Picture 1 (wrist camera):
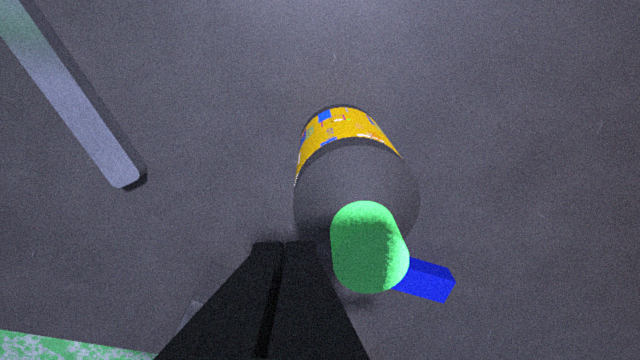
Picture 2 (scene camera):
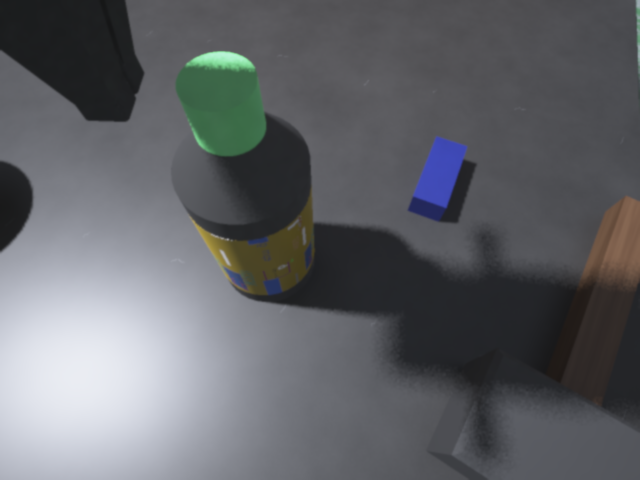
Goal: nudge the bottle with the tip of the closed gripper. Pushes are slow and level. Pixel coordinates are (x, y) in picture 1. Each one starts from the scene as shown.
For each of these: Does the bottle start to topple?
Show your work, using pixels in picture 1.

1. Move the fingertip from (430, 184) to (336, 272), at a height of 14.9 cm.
Center of mass: (348, 174)
The push is 14.9 cm up, and the edge of the base is 3.1 cm past the center of mass.
Tipping takes table friction over about 0.2, and most tables have more.
Answer: Yes.

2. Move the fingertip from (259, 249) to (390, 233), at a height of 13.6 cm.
Center of mass: (348, 174)
The push is 13.6 cm up, and the edge of the base is 3.1 cm past the center of mass.
Tipping takes table friction over about 0.2, and most tables have more.
Answer: Yes.
